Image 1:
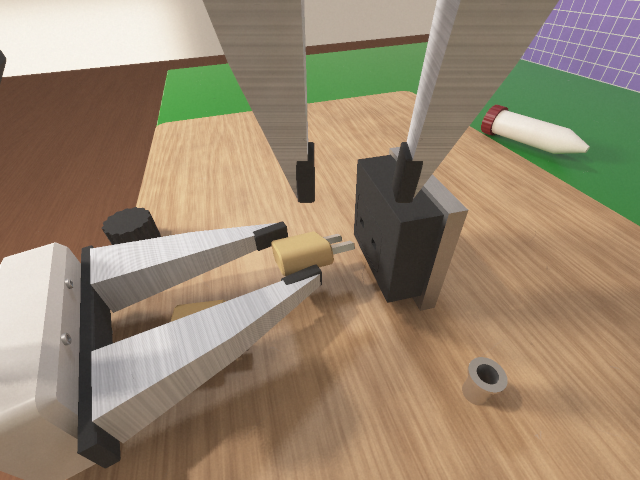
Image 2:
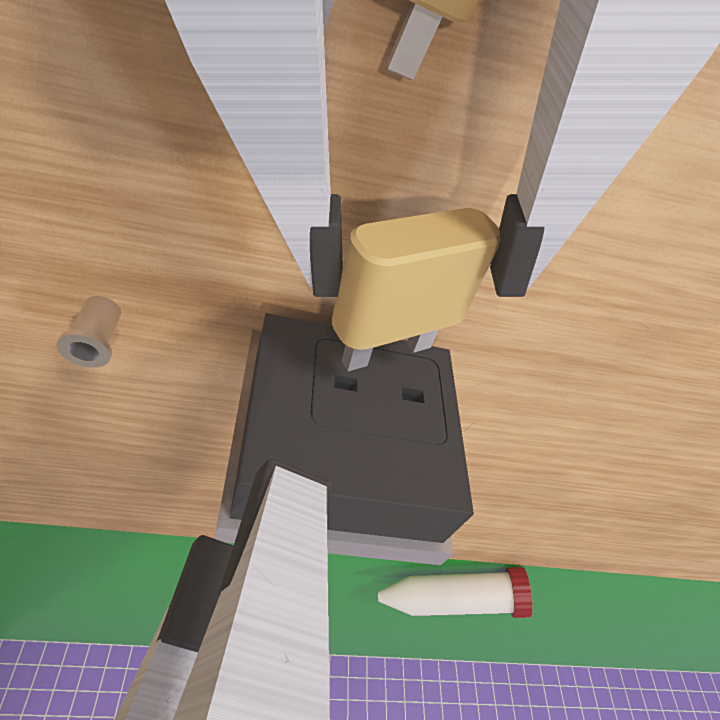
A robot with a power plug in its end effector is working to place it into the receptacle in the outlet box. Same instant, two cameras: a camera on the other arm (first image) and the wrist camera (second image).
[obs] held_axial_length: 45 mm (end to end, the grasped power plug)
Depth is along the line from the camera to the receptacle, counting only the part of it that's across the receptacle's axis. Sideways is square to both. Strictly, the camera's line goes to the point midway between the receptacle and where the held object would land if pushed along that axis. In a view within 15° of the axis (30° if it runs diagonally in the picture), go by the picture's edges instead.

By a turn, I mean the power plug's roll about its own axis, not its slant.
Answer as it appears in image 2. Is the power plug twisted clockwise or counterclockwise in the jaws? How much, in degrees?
Counterclockwise, 27 degrees

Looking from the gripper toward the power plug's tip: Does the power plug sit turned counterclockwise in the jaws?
Yes

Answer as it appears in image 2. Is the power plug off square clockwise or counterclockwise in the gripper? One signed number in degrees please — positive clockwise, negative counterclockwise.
-27
